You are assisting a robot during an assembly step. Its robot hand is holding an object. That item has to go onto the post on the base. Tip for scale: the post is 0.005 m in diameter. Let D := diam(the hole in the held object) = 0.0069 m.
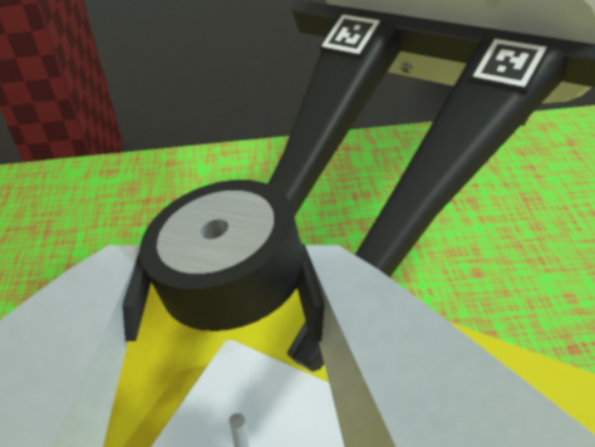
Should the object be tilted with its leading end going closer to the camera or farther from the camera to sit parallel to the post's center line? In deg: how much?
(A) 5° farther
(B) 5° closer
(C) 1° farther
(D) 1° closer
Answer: A
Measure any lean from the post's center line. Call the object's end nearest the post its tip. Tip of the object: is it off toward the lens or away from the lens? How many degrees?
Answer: Toward the lens, 5°
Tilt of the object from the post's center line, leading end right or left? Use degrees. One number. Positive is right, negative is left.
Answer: 10
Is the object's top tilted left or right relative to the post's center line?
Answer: Left
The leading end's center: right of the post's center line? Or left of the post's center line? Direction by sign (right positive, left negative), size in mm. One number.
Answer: 5
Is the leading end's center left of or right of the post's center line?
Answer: Right
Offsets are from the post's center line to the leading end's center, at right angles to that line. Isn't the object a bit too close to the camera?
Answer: No
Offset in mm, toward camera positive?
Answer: -10 mm
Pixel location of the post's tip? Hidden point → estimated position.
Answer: (237,420)
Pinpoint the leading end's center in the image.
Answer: (231,273)
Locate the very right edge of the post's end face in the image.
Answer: (245,419)
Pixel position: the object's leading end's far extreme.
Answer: (224,227)
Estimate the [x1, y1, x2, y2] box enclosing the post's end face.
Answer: [229, 412, 245, 428]
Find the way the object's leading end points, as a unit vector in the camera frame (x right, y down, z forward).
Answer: [0.28, 0.72, 0.64]
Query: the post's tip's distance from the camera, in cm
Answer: 18.1 cm
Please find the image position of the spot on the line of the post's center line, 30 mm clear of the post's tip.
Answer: (227,366)
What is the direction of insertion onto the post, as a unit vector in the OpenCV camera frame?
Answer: [0.11, 0.70, 0.70]
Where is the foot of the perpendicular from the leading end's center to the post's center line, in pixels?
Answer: (216,308)
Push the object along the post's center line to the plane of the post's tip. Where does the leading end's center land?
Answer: (248,389)
